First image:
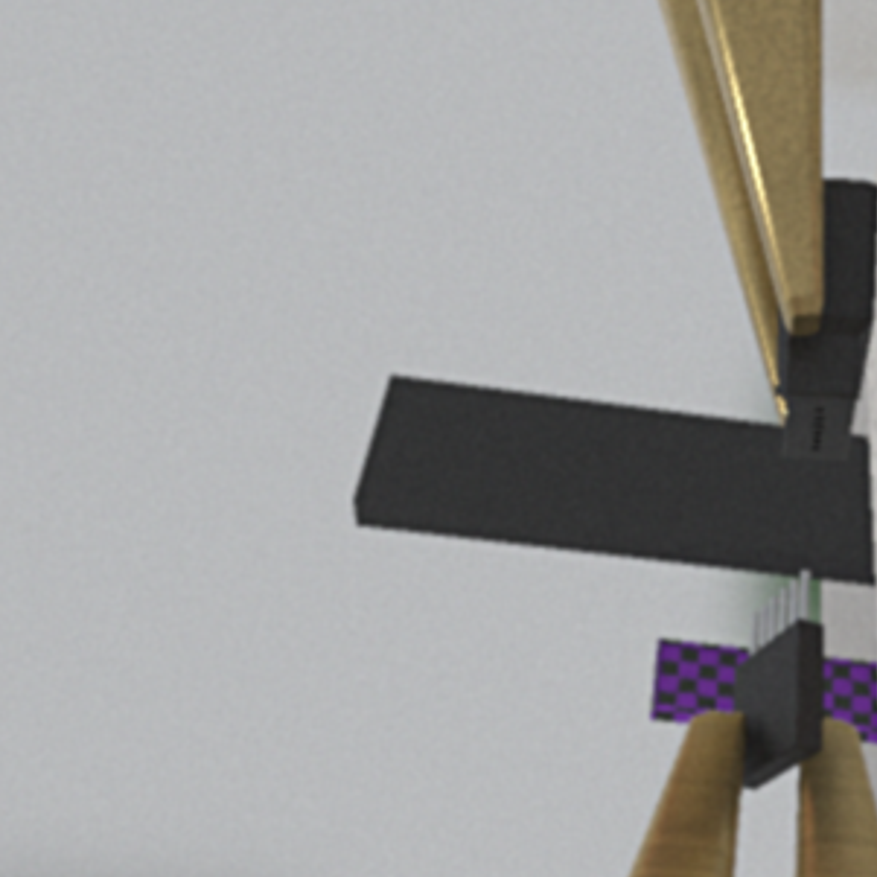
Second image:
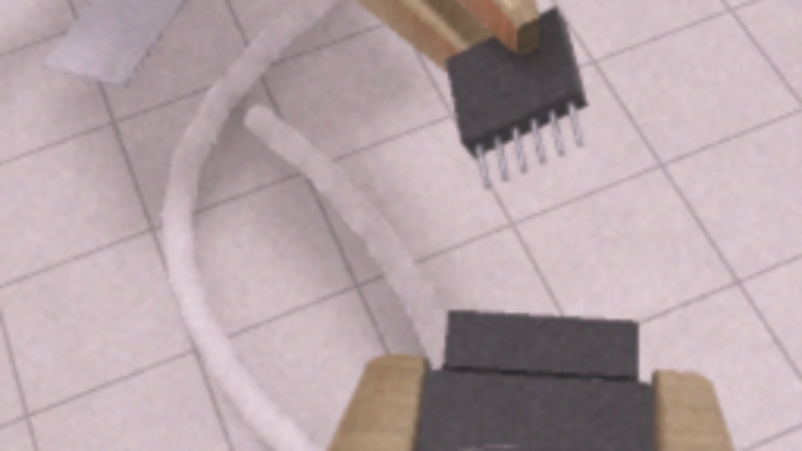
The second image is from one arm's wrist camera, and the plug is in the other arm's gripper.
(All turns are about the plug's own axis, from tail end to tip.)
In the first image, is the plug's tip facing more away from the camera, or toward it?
away
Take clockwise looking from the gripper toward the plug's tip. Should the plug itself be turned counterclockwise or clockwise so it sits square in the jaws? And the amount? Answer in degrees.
counterclockwise, 27°
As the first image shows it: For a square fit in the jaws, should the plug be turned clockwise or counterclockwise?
counterclockwise
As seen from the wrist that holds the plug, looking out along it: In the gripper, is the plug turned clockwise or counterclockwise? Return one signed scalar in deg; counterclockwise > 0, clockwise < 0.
-27
